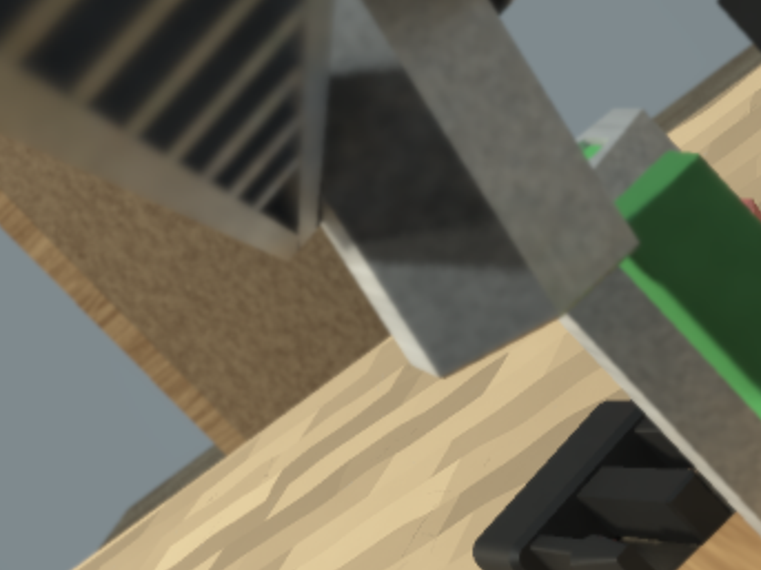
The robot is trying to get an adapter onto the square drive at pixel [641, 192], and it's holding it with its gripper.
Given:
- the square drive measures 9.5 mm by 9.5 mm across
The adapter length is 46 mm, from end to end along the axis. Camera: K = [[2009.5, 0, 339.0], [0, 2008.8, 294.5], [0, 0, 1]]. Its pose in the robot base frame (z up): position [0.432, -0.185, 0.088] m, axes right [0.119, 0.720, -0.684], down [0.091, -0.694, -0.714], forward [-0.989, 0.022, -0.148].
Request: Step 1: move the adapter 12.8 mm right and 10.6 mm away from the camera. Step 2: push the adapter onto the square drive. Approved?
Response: No. Tilt the adapter's top 11° left, pivoting on its leading end. Twist it 3° clockwise, as seen from its top. Then make that move, and guide it straight on.

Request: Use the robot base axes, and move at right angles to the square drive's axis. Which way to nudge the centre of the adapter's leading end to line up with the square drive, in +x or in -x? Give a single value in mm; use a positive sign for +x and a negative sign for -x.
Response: -8.9

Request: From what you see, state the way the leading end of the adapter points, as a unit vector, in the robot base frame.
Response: [0.00, -0.19, -0.98]

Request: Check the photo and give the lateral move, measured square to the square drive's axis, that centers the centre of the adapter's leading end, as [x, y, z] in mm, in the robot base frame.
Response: [-8.9, 14.1, 0.0]

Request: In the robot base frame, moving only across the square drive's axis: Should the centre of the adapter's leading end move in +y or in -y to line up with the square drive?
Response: +y
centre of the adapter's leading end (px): [524, 308]
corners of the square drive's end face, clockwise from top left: [585, 230], [667, 150], [701, 153], [614, 237]
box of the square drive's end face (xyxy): [585, 150, 701, 237]
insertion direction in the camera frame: [0.68, 0.71, 0.15]
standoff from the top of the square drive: 1.8 mm
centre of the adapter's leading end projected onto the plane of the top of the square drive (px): [540, 325]
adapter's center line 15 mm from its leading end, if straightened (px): [389, 165]
